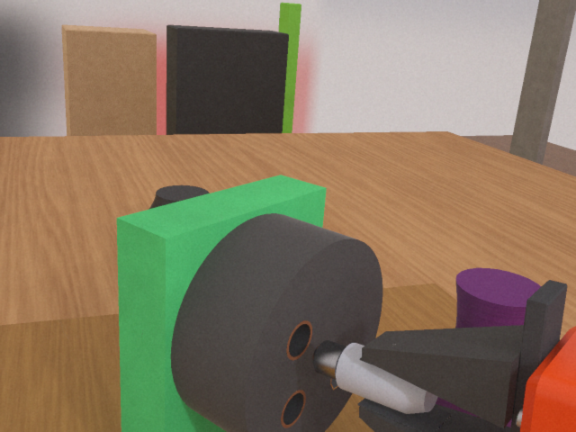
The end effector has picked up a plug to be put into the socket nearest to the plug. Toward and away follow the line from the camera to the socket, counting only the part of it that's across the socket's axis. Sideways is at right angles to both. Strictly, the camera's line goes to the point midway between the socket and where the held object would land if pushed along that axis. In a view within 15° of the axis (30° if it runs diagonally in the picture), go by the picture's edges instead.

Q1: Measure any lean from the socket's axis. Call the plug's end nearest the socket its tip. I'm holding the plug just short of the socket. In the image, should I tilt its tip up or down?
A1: Up
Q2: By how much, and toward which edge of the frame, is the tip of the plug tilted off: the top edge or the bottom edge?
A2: 5° toward the bottom edge
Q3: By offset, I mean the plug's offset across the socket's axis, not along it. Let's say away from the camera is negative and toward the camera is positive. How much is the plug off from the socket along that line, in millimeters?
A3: -2 mm
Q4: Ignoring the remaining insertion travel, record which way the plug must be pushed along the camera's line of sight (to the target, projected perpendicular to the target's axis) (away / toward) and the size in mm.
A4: Toward, 2 mm
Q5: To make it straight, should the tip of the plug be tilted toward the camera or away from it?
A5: The tip should be tilted 4° toward the camera.
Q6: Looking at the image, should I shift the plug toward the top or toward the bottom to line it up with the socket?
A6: Shift it toward the top of the image.
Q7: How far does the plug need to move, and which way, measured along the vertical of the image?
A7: 2 mm toward the top
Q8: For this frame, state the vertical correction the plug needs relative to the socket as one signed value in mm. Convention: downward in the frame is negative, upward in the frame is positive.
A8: +2 mm
